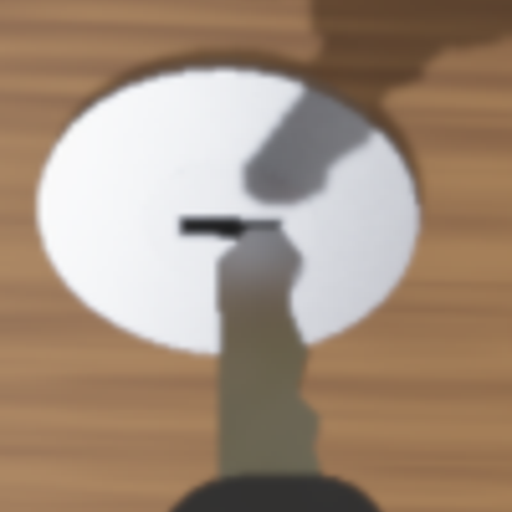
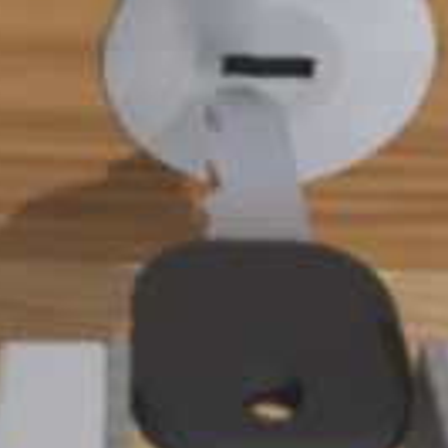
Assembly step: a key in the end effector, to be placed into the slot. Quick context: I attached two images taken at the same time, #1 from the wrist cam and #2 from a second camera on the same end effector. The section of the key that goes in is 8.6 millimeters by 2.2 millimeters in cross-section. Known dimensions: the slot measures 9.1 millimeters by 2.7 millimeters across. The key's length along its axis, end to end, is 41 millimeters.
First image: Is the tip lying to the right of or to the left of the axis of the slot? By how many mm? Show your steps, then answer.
Tip at (267,235), slot at (229,227)
Gap along the axis ≈ 2.5 mm
Pushed straight in, it lands at (267,213)
Its miss has a component of 37.2 px to the right
Scale that way ≈ 11.77 px/mm
Offset = 37.2 / 11.77 = 3.2 mm
Answer: Right, 3.2 mm
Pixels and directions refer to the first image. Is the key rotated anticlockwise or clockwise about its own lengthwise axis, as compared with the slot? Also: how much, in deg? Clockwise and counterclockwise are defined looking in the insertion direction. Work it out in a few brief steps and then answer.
Across its tip, its midline runs from (251,235) to (282,234)
Matched to the slot, that would run from (251,235) to (282,235)
So it's rolled about 2° anticlockwise
Answer: Anticlockwise, 2°
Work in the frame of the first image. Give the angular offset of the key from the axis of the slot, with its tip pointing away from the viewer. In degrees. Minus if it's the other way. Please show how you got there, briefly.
If it were straight, the key would be seen about 45° from end-on
It's seen about 54° from end-on
Its back end leans 54 - 45 = 9° away from the viewer, so its tip points toward the viewer
Answer: -9
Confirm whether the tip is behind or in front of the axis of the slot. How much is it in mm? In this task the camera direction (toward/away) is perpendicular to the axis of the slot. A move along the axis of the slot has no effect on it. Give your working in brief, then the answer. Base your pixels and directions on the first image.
The first image: tip at (267,235), slot at (229,227)
The second image: tip at (236,96), slot at (268,66)
Let g be the gap along the axis, d the offset away from the first image's camera, and s the offset to the right in the first image
s ≈ 3.2 mm
In the first image it looks 0.5 mm out along the axis: 0.7 g + 0.71 d - 0.01 s = 0.5
In the second image it looks 2.3 mm out along the axis: 0.63 g - 0.75 d - 0.19 s = 2.3
Solving: g = 2.5 mm, d = -1.7 mm
Answer: In front, 1.7 mm
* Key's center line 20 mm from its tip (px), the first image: (272,447)
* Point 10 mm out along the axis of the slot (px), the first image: (227,316)
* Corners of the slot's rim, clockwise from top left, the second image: (223,53), (316,56), (313,79), (220,76)
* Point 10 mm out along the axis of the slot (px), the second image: (280,138)
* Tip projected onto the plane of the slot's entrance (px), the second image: (234,79)
